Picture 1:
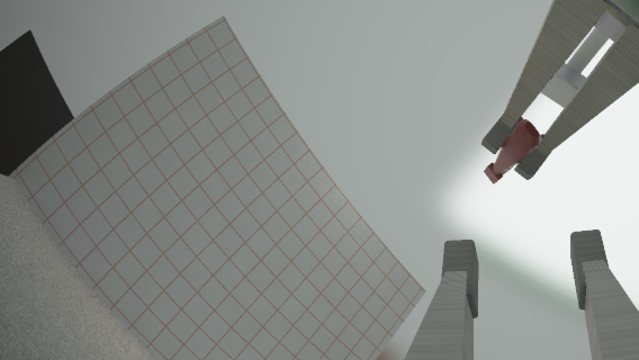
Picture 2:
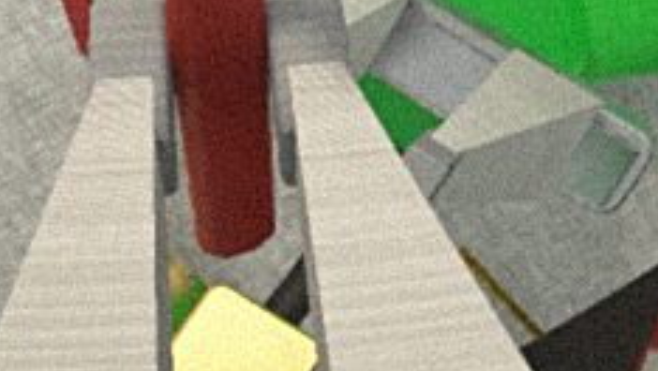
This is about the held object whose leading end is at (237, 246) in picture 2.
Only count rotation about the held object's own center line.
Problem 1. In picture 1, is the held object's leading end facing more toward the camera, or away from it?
toward
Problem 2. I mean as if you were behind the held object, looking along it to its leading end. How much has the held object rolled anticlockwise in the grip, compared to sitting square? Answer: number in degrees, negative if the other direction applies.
15
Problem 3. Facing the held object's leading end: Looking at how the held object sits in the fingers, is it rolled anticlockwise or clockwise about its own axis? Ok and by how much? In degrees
clockwise, 15°
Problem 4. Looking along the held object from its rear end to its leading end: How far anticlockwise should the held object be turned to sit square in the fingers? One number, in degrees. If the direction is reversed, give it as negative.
-15
